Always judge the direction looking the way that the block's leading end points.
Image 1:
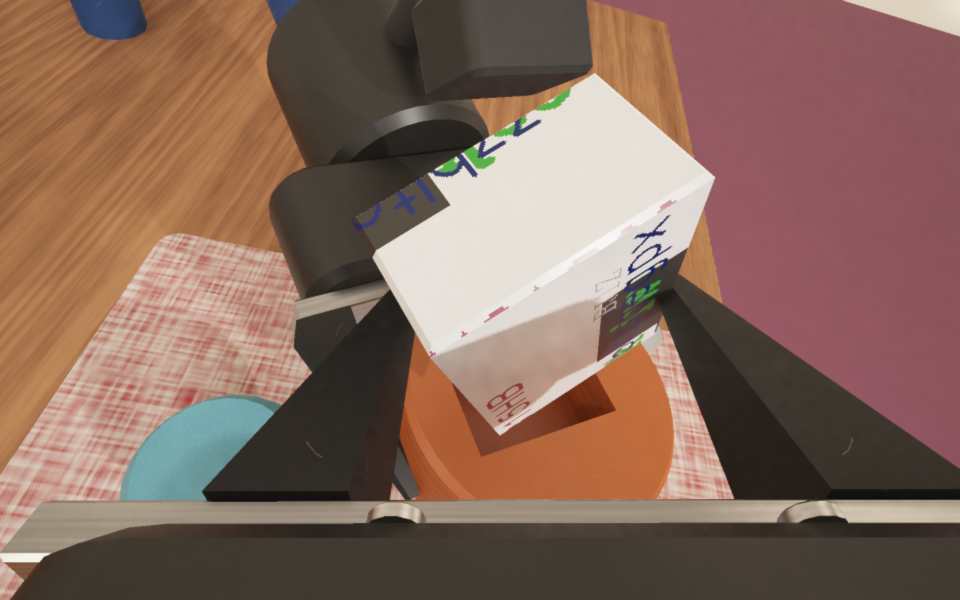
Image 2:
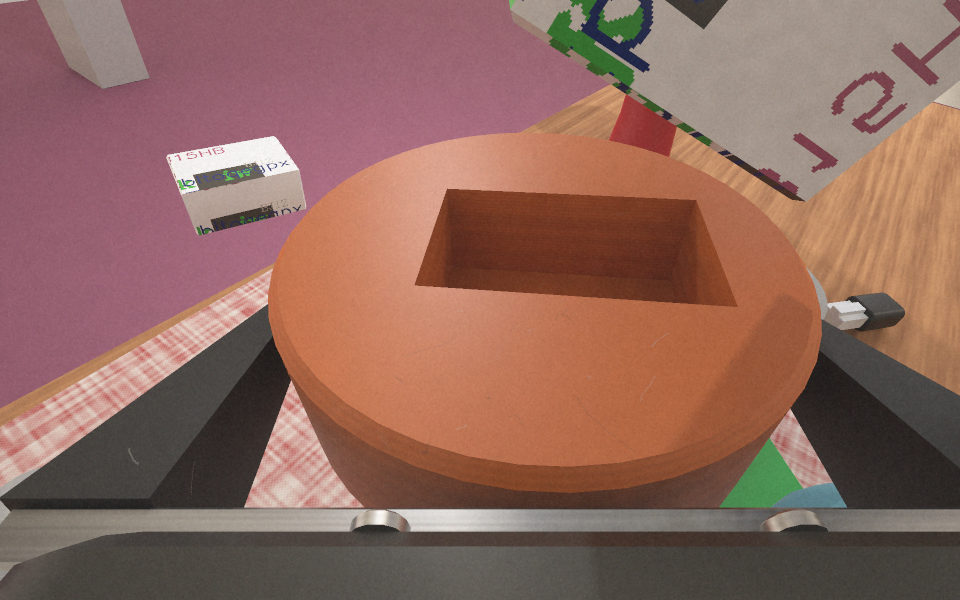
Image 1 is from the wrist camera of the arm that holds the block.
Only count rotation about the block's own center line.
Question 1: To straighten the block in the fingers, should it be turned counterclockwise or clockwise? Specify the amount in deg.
31° clockwise

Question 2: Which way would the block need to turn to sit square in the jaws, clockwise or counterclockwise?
Clockwise
